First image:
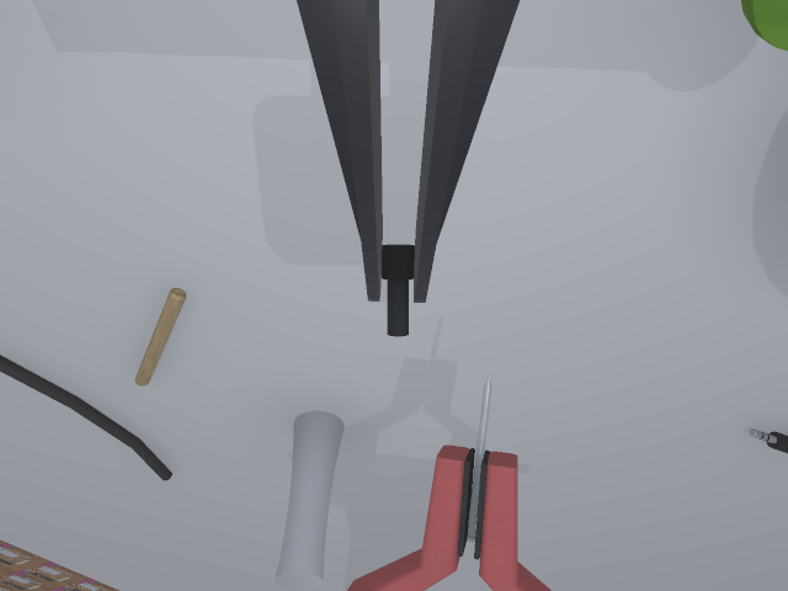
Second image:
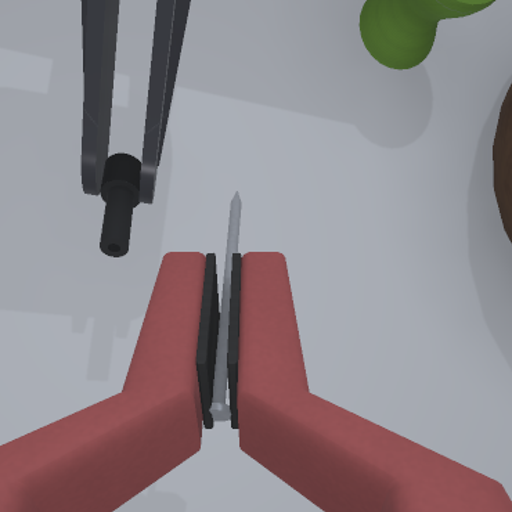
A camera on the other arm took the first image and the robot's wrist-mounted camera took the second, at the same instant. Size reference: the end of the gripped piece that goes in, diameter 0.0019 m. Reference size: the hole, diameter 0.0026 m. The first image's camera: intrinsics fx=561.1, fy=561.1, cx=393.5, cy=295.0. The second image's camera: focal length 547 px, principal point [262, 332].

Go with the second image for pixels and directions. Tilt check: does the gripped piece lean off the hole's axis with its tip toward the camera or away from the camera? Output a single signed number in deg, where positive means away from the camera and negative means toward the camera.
-3

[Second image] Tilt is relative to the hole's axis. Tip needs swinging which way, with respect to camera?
Away from the camera.

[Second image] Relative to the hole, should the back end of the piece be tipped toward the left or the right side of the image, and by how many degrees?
Toward the right side, 5 degrees

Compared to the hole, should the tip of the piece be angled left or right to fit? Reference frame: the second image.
Left.

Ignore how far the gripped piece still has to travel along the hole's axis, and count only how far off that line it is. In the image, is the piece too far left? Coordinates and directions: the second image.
No

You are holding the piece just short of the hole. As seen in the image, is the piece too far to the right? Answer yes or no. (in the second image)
Yes

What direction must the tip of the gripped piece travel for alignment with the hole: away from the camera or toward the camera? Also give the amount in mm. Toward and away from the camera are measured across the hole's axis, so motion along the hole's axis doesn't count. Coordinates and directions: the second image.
22.5 mm away

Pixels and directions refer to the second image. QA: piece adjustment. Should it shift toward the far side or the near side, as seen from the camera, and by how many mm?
Far side, 22.5 mm

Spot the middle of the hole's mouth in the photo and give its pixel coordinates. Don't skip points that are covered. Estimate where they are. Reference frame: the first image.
[398, 334]

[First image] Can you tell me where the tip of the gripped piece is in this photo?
[489, 375]

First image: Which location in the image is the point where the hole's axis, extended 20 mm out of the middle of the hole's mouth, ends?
[398, 405]

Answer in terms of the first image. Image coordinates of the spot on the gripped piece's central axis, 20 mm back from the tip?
[480, 455]

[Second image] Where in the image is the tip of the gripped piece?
[237, 191]

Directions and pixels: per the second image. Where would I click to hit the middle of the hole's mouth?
[114, 247]

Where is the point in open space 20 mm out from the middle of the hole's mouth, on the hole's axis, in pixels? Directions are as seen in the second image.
[103, 329]

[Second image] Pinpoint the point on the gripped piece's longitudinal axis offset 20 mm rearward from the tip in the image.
[229, 285]

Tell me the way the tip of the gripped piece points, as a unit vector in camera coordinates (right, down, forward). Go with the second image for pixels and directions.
[0.04, -0.86, 0.51]

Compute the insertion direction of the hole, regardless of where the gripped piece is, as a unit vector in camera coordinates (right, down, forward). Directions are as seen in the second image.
[-0.05, -0.84, 0.54]

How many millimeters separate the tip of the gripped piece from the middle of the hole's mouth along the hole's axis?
4.4 mm

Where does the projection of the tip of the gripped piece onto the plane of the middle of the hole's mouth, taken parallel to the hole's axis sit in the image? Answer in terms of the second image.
[236, 174]

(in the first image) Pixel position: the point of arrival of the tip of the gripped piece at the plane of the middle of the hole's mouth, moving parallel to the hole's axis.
[489, 356]
